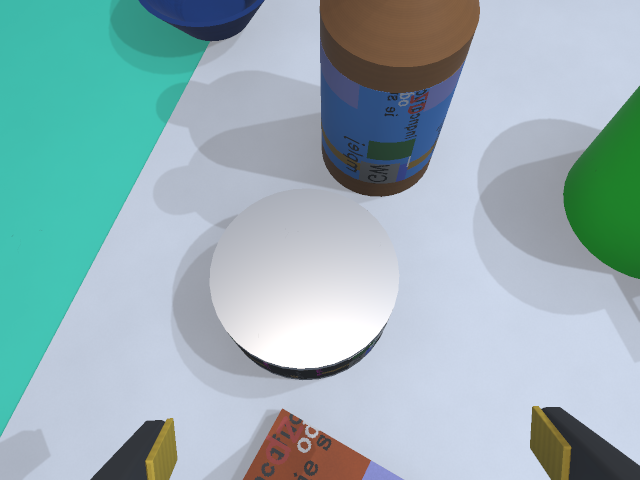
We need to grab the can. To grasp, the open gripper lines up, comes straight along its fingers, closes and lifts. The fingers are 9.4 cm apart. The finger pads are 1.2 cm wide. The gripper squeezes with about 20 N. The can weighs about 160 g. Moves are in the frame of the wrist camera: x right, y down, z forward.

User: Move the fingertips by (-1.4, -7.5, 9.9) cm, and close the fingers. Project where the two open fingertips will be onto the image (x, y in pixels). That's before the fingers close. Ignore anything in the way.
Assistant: (206, 190) and (412, 183)

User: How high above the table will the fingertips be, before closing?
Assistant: 4.7 cm

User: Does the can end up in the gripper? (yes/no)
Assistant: no
